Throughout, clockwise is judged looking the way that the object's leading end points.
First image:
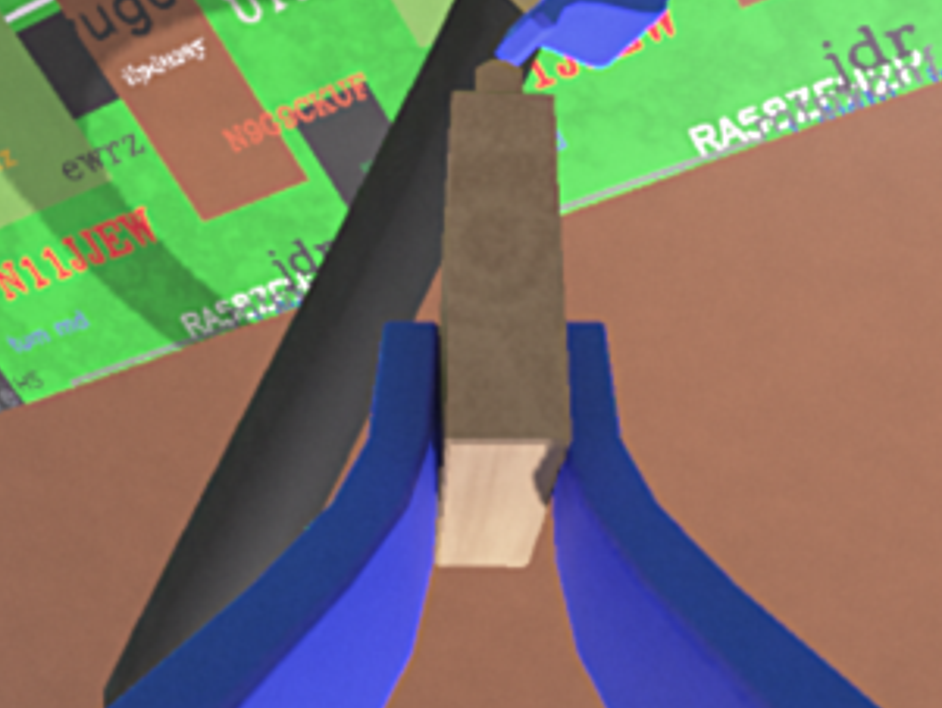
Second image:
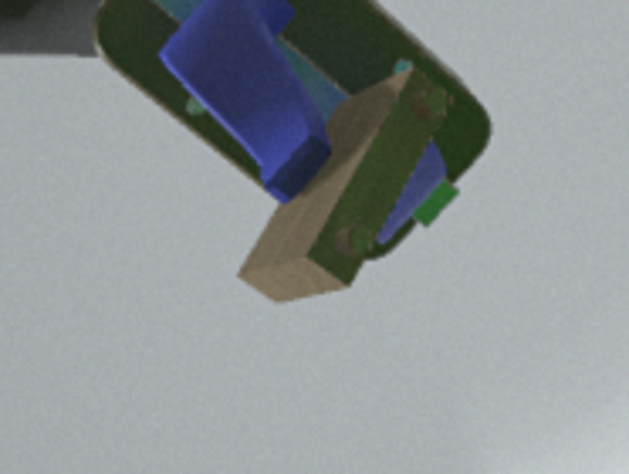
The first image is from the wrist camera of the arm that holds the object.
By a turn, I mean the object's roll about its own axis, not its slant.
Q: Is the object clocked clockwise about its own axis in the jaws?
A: yes

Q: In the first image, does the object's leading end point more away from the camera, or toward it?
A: away

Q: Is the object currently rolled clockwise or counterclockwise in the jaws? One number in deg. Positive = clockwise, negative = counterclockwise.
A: 3
